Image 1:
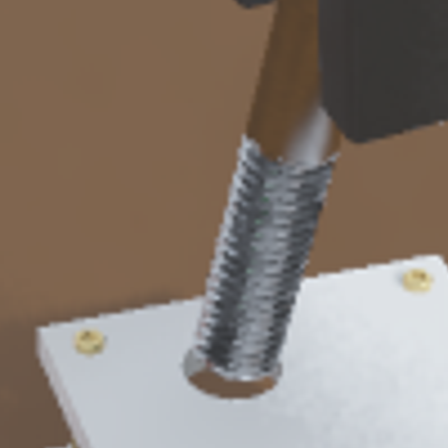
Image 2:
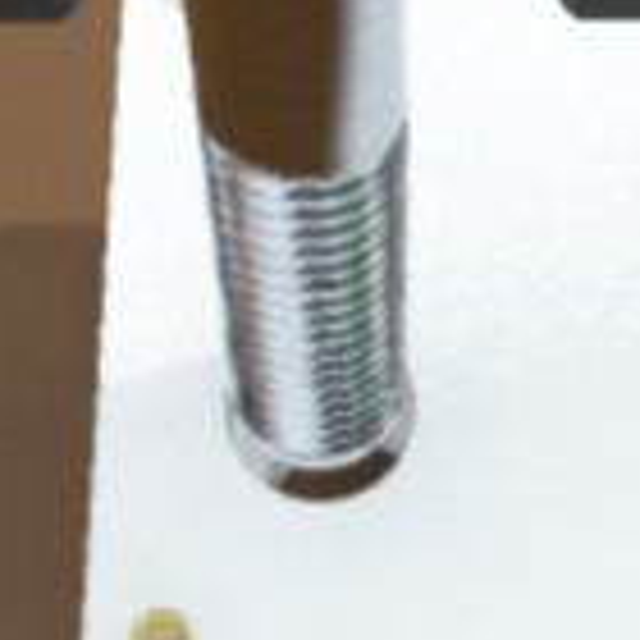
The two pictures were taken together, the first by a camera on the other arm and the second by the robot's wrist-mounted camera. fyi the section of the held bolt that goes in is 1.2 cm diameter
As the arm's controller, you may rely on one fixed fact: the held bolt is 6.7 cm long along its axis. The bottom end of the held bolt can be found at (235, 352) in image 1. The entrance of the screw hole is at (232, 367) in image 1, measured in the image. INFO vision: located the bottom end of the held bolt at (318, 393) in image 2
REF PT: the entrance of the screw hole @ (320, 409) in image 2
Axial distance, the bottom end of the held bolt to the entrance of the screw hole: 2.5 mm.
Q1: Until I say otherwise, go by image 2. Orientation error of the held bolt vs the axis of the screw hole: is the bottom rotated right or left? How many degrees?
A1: Left, 6°

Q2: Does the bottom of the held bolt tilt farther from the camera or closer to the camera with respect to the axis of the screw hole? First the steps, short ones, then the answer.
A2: Bottom at (318, 393)
30 mm back along its center line: (304, 138)
If it were straight, that would be at (267, 209)
The difference has a component of 63.1 px farther from the camera
At about 17.5 px/mm, that's 63.1 / 17.5 = 3.6 mm
Its tail end leans asin(3.6 / 30) = 7° that way, so its bottom points closer to the camera
Final answer: Closer

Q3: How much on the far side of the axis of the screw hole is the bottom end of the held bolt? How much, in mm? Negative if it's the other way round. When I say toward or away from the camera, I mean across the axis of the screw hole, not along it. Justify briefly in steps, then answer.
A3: Image 2: bottom at (318, 393), screw hole at (320, 409)
Image 1: bottom at (235, 352), screw hole at (232, 367)
Let g be the gap along the axis, d the offset away from image 2's camera, and s the offset to the right in image 2
s ≈ 0.1 mm
In image 2 it looks 1.0 mm out along the axis: 0.33 g + 0.94 d = 1.0
In image 1 it looks 1.9 mm out along the axis: 0.77 g + 0.41 d - 0.49 s = 1.9
Solving: g = 2.4 mm, d = 0.2 mm
Final answer: 0.2
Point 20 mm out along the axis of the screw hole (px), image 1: (239, 246)
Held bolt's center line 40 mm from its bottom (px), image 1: (301, 102)
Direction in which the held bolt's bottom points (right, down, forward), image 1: [-0.16, 0.74, 0.66]
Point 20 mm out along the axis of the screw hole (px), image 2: (289, 299)
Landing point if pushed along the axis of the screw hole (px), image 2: (321, 405)
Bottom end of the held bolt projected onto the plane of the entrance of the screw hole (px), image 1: (234, 367)

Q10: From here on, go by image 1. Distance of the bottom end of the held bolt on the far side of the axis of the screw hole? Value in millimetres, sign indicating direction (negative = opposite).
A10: 0.0
